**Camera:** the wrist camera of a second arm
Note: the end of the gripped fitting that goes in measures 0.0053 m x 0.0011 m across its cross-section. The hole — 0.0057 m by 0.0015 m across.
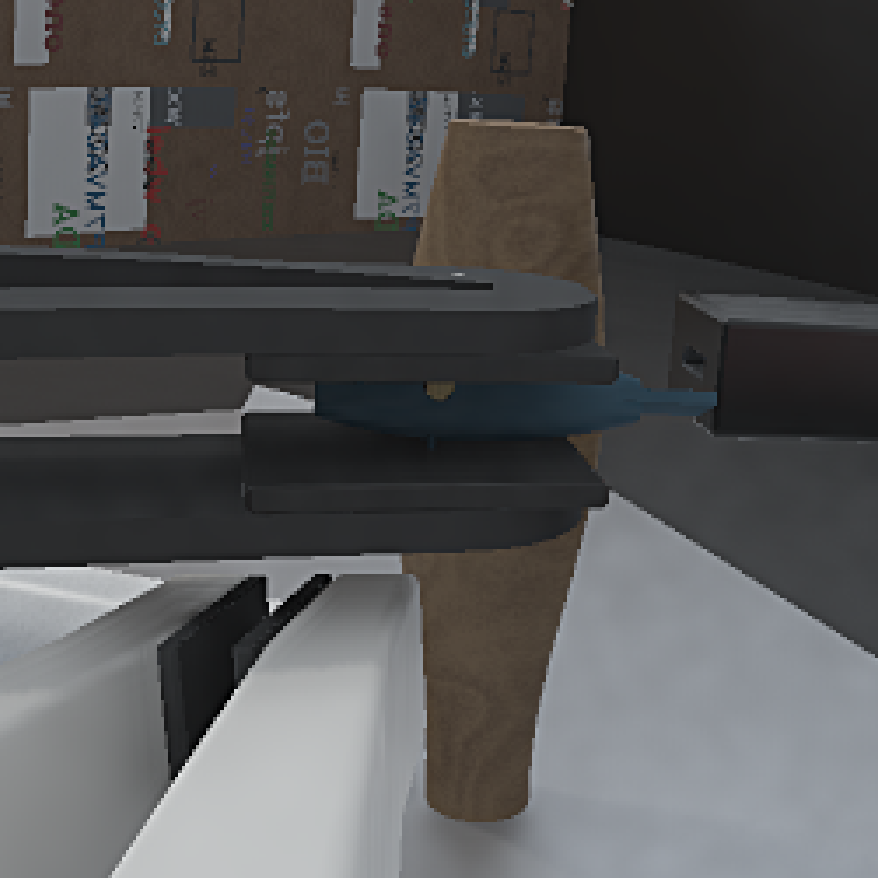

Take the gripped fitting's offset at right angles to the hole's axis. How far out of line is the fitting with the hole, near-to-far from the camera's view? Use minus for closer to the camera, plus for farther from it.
-5.1 mm

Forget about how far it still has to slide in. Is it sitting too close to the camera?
Yes

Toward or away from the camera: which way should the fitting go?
Away from the camera

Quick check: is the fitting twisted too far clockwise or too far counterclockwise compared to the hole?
counterclockwise

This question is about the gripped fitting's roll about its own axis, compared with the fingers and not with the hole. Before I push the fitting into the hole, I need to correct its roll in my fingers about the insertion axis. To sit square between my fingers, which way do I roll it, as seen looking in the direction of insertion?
Clockwise

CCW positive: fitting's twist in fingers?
+25°

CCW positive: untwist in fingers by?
-25°

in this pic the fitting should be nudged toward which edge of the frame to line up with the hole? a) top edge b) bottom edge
a
